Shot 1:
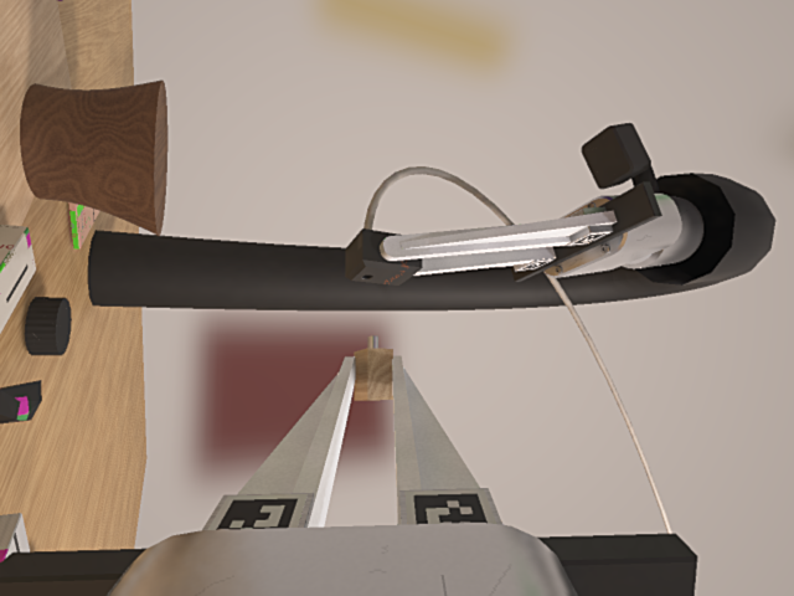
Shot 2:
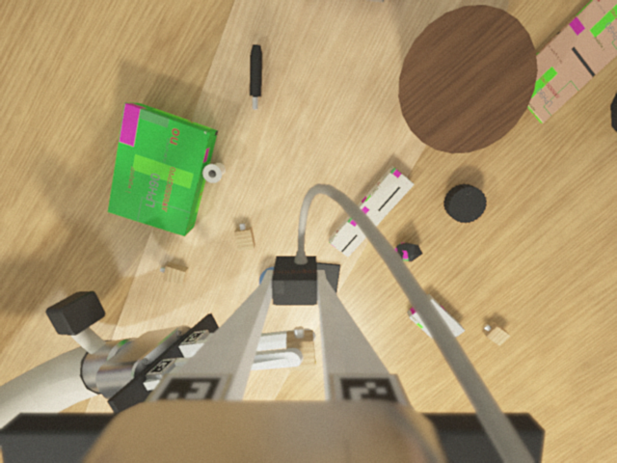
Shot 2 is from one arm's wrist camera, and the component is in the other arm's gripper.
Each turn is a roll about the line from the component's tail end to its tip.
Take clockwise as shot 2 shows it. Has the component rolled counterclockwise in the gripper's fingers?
Yes

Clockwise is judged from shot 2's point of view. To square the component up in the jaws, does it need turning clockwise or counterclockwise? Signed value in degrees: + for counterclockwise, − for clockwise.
-24
